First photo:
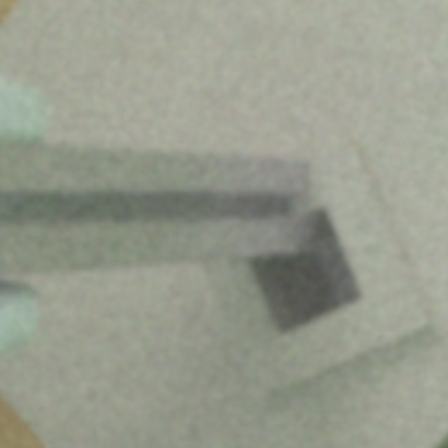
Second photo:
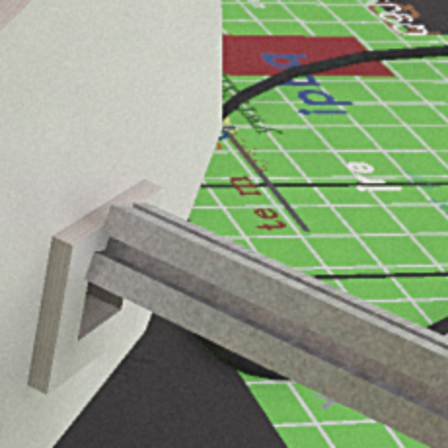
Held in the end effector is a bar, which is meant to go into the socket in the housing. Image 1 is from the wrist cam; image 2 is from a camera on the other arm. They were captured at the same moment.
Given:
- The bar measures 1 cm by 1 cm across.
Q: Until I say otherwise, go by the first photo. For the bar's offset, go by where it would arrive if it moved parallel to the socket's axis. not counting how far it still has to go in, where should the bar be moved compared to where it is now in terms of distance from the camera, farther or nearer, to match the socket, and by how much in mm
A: nearer, 3.4 mm
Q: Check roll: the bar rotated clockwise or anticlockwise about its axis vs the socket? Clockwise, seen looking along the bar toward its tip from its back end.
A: clockwise
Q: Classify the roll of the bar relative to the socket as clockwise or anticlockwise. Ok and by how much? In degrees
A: clockwise, 19°
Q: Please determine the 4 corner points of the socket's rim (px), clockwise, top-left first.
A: (243, 246), (325, 206), (363, 298), (279, 335)
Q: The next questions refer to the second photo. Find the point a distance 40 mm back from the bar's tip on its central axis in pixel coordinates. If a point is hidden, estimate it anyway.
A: (411, 378)
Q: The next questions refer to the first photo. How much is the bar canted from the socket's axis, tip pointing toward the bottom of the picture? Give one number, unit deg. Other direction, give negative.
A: -1
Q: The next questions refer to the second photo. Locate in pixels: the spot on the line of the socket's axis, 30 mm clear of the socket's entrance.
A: (319, 389)
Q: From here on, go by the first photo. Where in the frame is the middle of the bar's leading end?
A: (271, 209)
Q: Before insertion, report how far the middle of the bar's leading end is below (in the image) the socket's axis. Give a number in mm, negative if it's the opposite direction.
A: -6.9
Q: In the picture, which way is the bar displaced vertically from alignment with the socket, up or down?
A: Up
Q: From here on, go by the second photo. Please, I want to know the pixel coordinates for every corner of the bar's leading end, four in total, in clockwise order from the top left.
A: (111, 204), (146, 202), (120, 274), (84, 279)
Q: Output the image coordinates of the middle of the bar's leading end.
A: (115, 240)
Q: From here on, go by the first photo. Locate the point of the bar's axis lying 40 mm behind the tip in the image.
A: (77, 212)
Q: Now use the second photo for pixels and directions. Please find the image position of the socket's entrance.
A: (106, 289)
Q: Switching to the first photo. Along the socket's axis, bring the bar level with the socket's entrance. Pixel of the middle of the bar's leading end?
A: (272, 209)
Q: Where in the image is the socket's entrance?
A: (302, 271)
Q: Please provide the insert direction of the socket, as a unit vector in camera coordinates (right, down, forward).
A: [0.49, -0.06, 0.87]
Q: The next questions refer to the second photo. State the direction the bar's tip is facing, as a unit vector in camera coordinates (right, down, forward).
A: [-0.78, -0.36, 0.50]
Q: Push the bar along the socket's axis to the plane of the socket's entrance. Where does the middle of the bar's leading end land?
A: (114, 239)
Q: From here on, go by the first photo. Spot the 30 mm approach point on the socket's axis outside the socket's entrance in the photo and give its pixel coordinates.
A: (171, 280)
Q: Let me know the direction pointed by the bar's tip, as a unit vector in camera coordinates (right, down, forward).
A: [0.50, -0.08, 0.86]
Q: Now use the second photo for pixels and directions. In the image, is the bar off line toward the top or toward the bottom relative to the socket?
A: Toward the top
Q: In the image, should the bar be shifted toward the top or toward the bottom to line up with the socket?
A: Toward the bottom
